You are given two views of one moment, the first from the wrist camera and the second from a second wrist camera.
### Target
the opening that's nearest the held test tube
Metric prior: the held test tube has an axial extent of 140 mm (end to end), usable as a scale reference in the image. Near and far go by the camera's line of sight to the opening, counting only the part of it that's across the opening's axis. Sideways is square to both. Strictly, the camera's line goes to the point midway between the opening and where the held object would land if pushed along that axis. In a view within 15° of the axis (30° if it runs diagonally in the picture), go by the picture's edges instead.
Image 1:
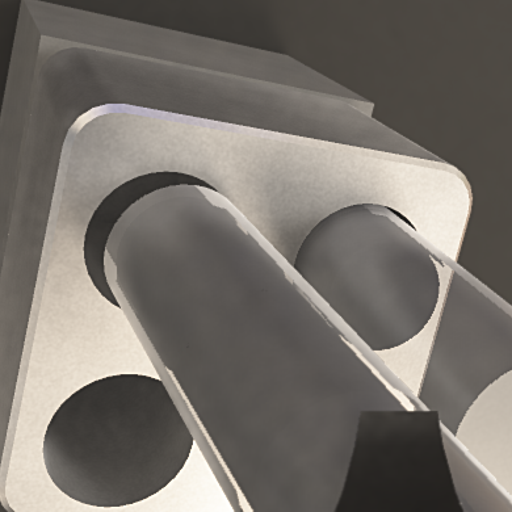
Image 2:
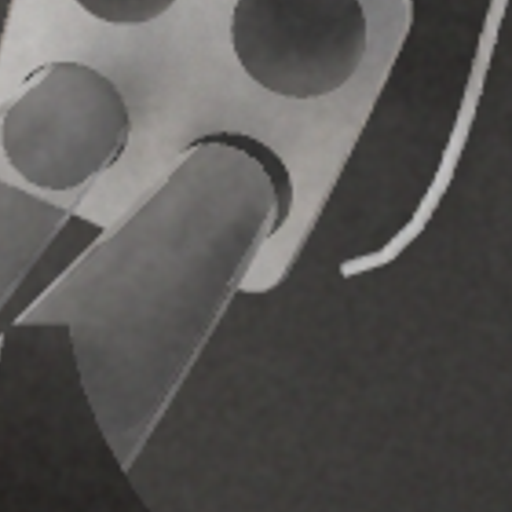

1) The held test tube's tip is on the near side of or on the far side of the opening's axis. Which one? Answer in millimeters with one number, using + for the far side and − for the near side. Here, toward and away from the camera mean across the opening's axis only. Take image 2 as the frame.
0.6

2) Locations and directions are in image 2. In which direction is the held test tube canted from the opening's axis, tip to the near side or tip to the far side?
Far side

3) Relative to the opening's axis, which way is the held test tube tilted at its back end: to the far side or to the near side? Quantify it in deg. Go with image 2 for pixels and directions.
Near side, 3°

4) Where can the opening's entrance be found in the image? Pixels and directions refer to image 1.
(163, 245)

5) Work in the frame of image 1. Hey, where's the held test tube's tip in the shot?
(176, 252)

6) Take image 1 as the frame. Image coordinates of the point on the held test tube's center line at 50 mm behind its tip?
(266, 373)

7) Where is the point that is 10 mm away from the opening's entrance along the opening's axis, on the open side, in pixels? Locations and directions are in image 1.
(172, 262)

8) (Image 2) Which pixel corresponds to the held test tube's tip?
(219, 198)

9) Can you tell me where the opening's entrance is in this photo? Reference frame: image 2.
(230, 190)

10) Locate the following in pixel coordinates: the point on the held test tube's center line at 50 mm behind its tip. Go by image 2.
(145, 296)

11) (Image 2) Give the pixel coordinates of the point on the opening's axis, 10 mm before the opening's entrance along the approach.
(222, 209)

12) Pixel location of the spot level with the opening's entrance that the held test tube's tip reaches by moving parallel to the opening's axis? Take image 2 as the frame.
(223, 189)

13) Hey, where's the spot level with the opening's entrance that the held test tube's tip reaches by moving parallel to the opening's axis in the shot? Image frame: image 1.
(172, 244)

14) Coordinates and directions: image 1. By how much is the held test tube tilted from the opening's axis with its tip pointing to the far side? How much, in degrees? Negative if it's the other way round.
-6

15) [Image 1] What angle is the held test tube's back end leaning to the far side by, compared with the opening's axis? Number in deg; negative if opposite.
6
